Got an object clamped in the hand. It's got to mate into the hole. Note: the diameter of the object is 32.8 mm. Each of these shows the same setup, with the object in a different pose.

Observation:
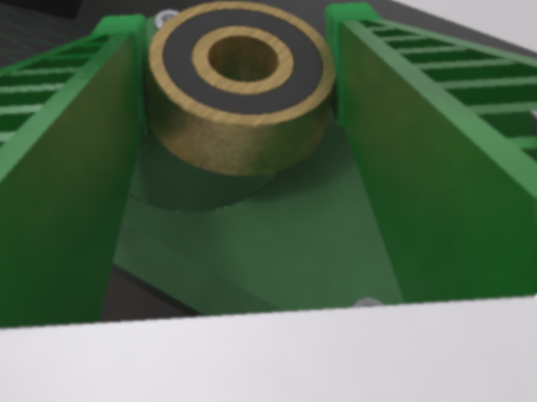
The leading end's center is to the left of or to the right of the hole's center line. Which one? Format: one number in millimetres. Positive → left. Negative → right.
-7.9

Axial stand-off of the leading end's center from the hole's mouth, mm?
8.1 mm

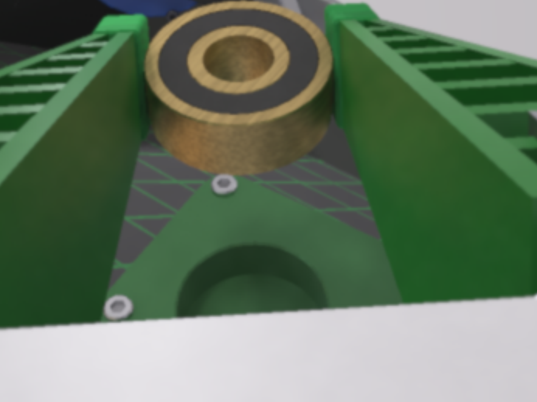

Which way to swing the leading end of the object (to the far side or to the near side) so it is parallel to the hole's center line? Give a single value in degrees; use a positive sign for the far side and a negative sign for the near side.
0.0

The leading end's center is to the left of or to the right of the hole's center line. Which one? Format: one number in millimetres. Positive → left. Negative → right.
0.0

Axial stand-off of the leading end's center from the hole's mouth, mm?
60.2 mm

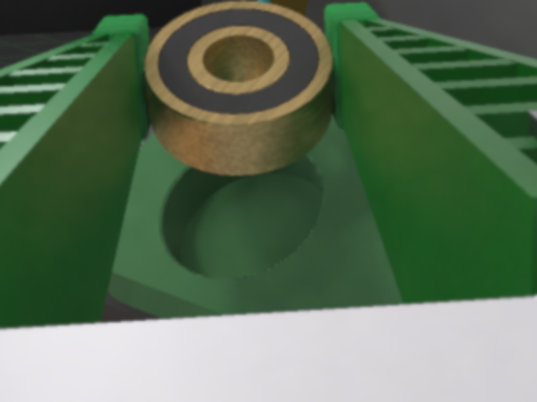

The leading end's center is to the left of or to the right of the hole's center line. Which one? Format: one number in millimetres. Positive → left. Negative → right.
-7.7

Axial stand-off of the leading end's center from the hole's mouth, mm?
24.9 mm

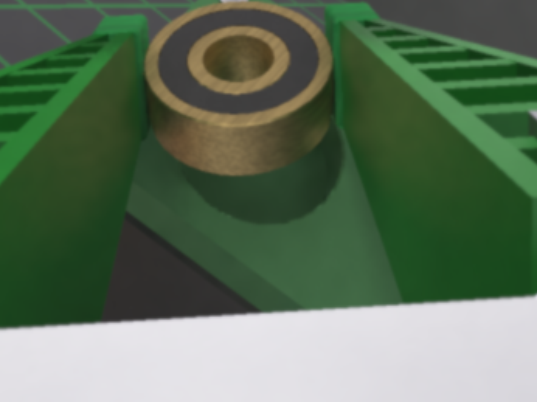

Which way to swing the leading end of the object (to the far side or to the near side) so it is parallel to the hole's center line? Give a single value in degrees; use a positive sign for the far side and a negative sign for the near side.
11.9

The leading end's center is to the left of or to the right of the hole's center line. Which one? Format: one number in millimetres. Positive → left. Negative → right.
6.0

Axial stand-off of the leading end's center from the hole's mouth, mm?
15.8 mm

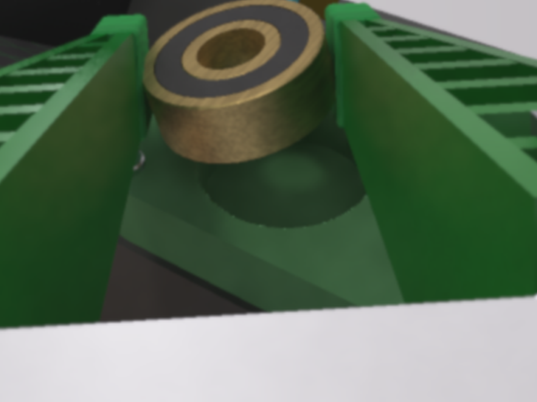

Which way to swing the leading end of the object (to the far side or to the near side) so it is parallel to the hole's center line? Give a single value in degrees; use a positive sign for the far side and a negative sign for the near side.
5.5

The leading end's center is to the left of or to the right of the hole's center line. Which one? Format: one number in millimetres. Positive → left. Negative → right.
6.7

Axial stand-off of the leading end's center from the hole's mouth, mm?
11.6 mm
